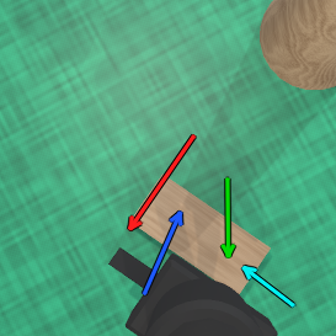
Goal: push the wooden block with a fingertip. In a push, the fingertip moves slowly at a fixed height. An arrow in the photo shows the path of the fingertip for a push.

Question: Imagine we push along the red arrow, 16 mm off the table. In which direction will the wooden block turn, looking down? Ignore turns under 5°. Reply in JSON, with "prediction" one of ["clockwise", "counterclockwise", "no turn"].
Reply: {"prediction": "counterclockwise"}
